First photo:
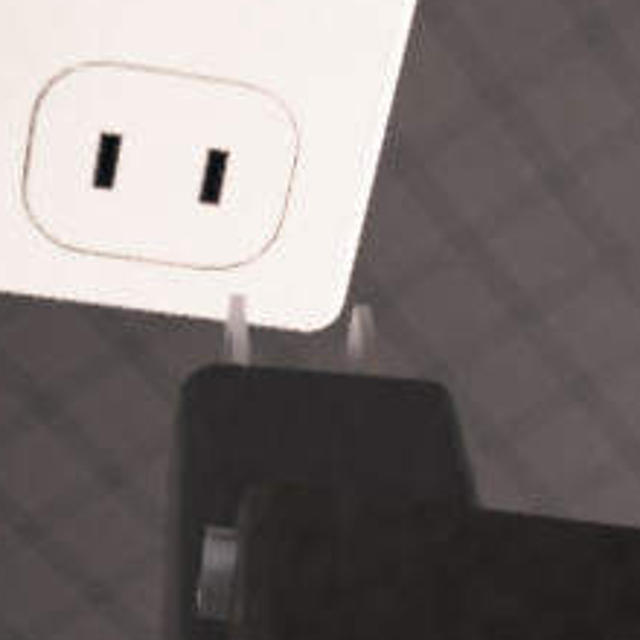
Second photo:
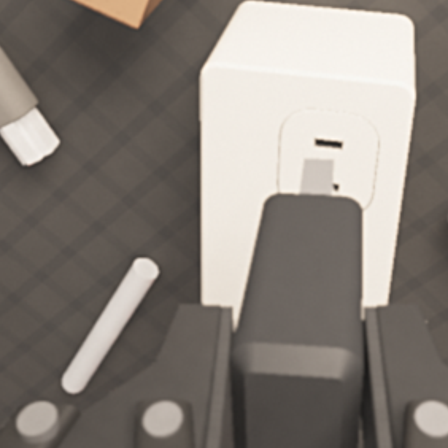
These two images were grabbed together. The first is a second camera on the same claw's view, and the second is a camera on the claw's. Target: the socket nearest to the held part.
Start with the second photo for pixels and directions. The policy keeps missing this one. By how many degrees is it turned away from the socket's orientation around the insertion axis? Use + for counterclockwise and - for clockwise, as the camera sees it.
3°
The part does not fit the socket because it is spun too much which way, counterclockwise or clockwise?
counterclockwise
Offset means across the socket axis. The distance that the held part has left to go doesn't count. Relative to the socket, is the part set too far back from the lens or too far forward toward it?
Too far forward toward the lens, 14 mm.
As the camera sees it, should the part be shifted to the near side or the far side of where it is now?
the far side
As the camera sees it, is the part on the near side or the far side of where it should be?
the near side
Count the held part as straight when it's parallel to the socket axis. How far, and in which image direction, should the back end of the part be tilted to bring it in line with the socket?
3° to the left
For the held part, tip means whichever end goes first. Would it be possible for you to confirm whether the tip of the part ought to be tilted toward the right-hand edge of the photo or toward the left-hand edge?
It ought to be tilted toward the right-hand edge.
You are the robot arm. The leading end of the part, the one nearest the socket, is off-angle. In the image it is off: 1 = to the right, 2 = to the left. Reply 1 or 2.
2
